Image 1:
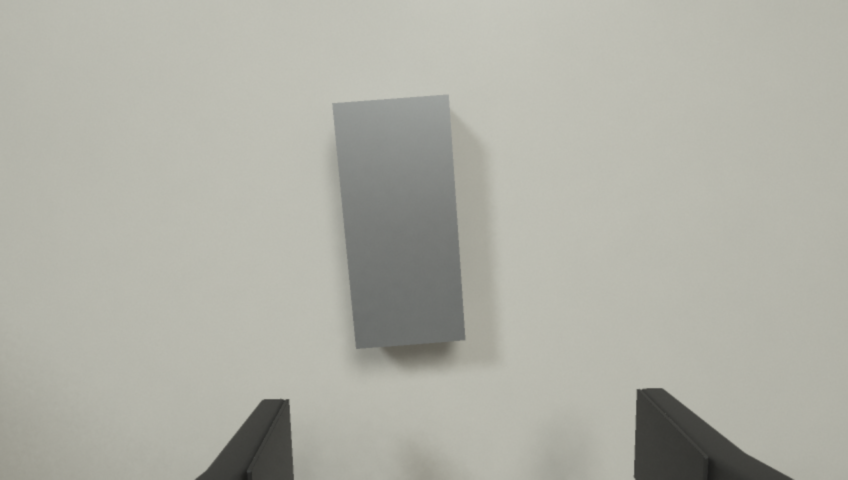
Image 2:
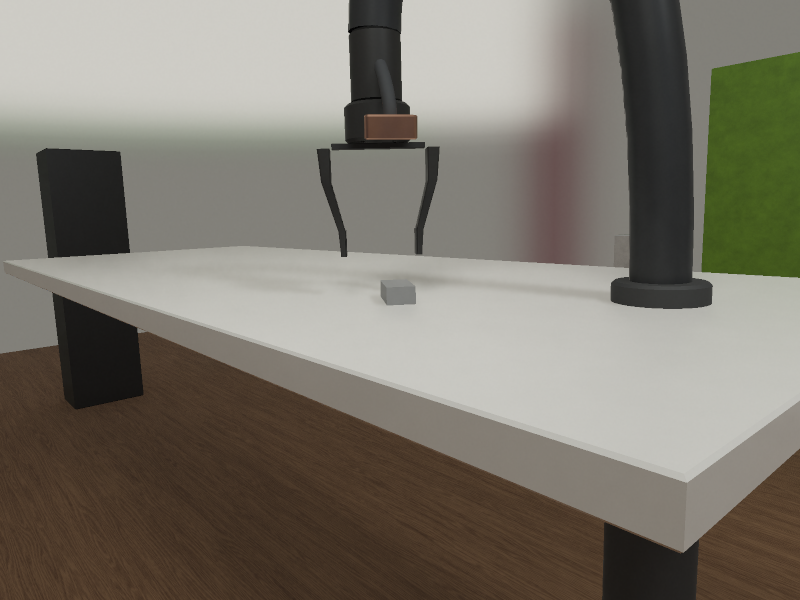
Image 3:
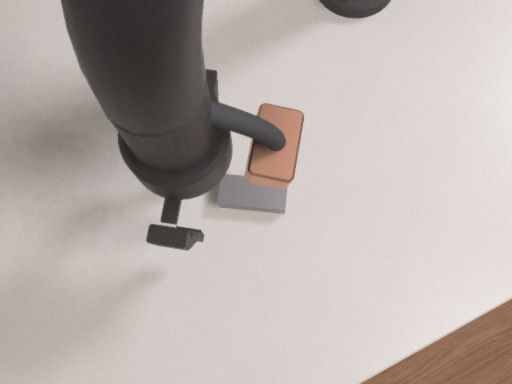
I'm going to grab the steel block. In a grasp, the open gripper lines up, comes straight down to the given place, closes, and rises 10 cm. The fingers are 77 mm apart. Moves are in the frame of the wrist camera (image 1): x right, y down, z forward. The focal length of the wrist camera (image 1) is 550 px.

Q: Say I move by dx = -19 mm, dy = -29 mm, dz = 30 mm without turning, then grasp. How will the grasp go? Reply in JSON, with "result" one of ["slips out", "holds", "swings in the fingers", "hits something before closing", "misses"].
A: {"result": "holds"}

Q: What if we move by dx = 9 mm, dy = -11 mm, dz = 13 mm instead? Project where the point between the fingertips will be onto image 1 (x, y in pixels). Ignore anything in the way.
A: (495, 374)

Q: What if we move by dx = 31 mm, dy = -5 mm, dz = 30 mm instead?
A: (569, 380)

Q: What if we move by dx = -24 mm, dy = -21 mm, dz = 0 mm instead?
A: (357, 346)
